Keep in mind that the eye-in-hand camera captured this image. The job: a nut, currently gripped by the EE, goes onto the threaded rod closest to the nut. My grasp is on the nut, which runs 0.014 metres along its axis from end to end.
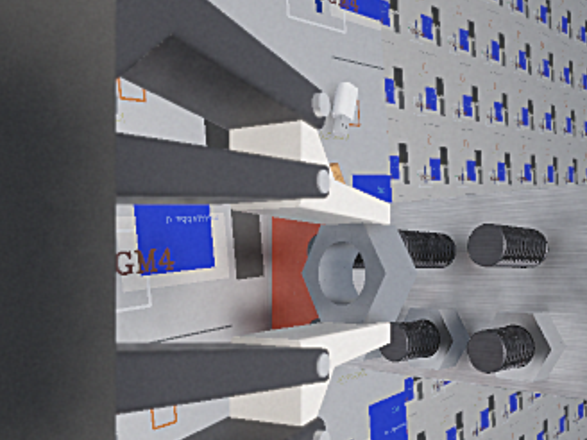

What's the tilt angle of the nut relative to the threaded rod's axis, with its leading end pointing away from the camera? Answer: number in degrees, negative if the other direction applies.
0
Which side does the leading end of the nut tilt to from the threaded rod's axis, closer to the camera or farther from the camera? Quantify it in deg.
0°
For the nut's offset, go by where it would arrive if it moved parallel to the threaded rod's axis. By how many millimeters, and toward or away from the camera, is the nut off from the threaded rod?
2 mm toward the camera.
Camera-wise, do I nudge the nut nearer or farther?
farther
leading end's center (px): [374, 273]
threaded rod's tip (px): [485, 245]
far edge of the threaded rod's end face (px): [467, 245]
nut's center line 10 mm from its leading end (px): [350, 273]
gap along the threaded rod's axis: 63 mm
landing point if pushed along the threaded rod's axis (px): [488, 273]
